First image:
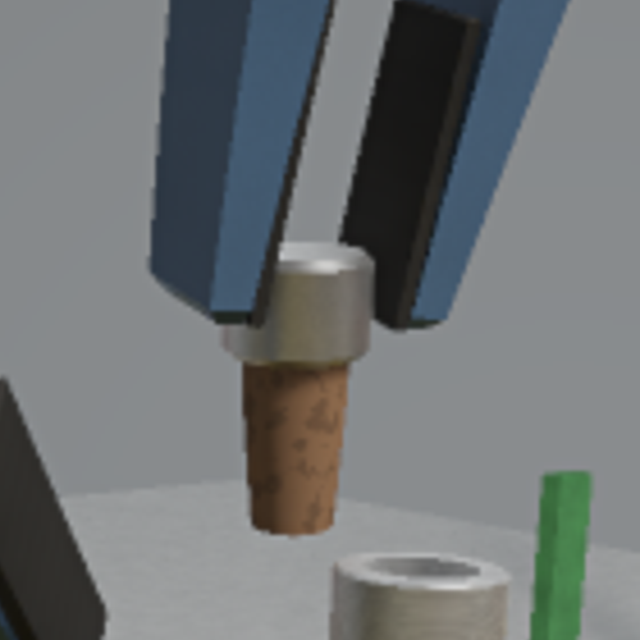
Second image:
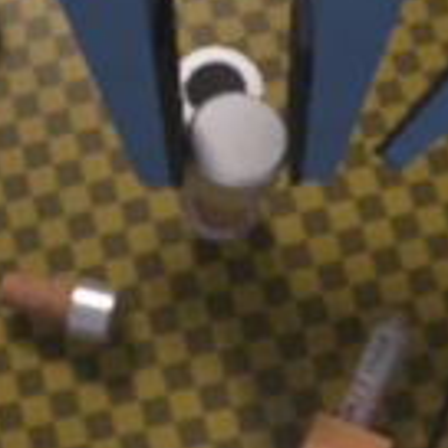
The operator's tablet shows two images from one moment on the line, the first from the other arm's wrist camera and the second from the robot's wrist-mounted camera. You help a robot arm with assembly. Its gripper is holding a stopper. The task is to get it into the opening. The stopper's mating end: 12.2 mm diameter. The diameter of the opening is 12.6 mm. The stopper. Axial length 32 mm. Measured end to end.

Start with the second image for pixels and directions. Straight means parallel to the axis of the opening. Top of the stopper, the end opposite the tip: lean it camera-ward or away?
Camera-ward
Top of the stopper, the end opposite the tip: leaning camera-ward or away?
Away
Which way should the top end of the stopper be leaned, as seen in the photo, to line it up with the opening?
Left
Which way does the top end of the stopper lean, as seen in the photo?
Right
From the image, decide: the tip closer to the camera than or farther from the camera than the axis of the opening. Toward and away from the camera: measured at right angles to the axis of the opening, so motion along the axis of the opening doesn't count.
closer
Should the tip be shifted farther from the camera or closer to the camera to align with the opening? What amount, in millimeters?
farther, 24.9 mm
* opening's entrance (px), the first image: (422, 567)
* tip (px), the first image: (292, 523)
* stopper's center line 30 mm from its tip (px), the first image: (298, 271)
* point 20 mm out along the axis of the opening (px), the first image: (434, 380)
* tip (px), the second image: (220, 207)
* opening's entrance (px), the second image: (215, 89)
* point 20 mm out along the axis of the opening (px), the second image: (213, 48)
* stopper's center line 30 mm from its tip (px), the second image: (237, 142)
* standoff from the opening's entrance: 0.9 mm
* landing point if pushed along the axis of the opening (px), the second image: (220, 209)
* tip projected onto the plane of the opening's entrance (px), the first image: (291, 530)
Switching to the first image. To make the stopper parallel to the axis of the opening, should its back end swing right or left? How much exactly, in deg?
right, 2 deg
